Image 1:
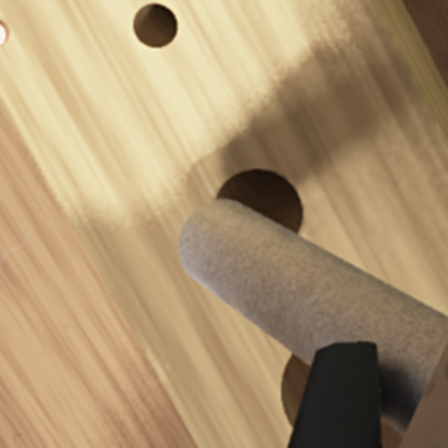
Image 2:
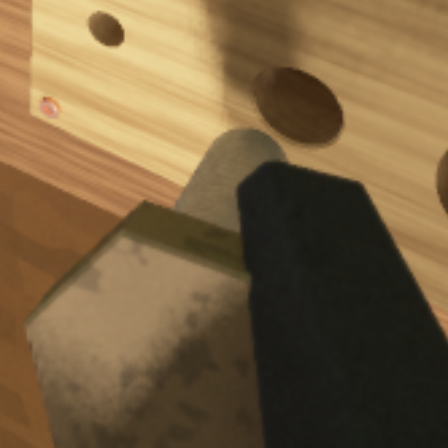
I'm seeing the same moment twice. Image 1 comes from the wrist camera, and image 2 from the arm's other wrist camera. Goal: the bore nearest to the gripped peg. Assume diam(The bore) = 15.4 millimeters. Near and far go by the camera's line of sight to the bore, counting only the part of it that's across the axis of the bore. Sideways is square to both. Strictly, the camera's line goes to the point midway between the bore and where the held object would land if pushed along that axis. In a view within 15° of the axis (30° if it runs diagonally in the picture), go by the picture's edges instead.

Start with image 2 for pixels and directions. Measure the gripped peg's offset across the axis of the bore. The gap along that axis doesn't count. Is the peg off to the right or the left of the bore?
It's off to the left.

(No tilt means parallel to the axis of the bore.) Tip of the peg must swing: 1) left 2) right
2

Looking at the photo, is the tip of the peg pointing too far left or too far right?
It's pointing too far left.

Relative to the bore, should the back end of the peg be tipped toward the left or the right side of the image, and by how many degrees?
Toward the left side, 3 degrees

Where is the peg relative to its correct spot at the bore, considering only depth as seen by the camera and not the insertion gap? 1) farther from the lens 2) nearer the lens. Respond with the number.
1

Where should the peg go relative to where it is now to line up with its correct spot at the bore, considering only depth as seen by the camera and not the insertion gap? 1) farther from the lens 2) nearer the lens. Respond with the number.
2

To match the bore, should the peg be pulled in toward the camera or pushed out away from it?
Pulled in

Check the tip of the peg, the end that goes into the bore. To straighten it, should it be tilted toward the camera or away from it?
Toward the camera

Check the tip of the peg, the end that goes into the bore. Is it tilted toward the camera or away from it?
Away from it

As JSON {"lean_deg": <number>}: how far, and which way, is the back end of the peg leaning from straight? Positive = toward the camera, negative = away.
{"lean_deg": 34}
